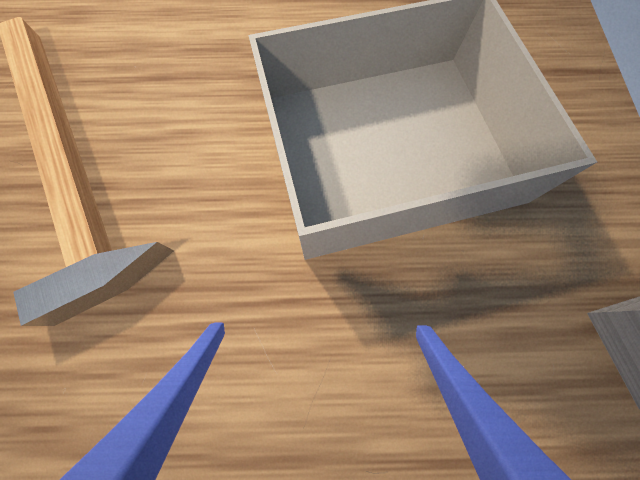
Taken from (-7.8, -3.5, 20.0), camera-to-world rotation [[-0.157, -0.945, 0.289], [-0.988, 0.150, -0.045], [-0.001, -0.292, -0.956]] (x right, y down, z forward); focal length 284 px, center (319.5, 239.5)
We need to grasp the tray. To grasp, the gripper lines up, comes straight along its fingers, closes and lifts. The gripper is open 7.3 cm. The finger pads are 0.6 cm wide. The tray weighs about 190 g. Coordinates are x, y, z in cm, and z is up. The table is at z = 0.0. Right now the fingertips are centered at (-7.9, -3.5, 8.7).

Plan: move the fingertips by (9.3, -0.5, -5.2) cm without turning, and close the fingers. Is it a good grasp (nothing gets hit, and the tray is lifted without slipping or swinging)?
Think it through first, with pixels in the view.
Open fingertips: (249, 179) and (361, 181)
Their height above the table: 3.5 cm
Way in: clear.
The fingers overlap it by 2.8 cm from their tips.
Width at the pads: 1.0 cm
Once gripped, the pads press on it head-on.
Weight: about 190 g
Center of mass: (394, 132)
The pads can hold that.
Answer: Yes.
